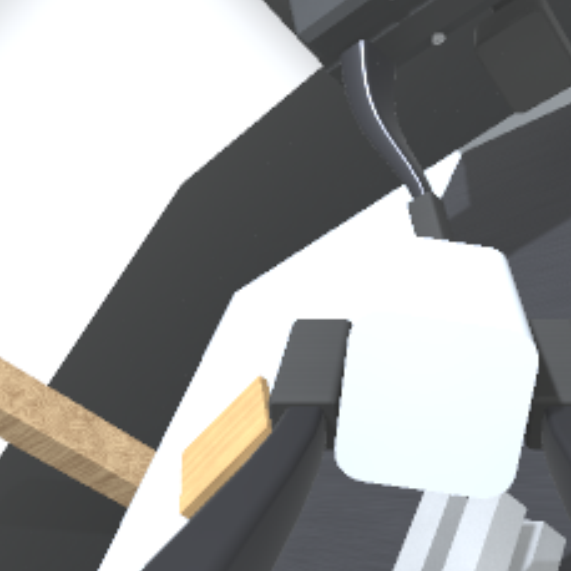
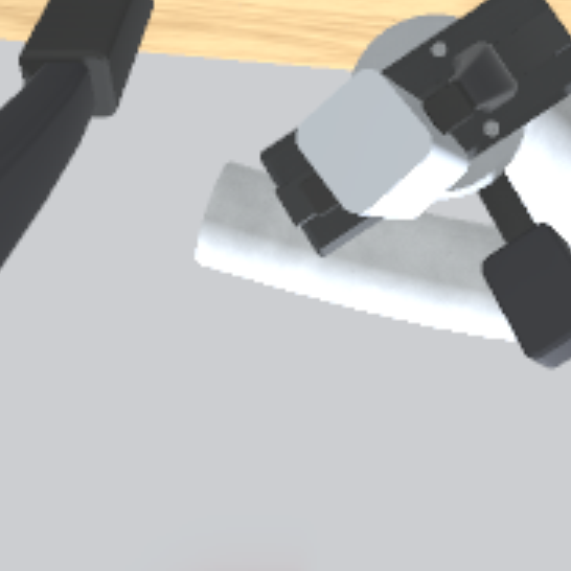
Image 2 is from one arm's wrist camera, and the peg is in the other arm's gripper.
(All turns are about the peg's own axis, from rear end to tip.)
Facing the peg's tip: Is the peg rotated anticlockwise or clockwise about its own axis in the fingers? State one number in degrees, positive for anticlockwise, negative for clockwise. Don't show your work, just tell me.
9

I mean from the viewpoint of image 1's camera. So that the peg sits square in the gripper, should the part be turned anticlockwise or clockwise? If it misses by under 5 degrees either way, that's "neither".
anticlockwise

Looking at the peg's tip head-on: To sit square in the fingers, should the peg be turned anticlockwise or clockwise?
clockwise

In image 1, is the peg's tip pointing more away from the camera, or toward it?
away

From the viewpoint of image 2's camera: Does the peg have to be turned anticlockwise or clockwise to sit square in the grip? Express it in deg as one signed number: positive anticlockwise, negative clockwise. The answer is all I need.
-9
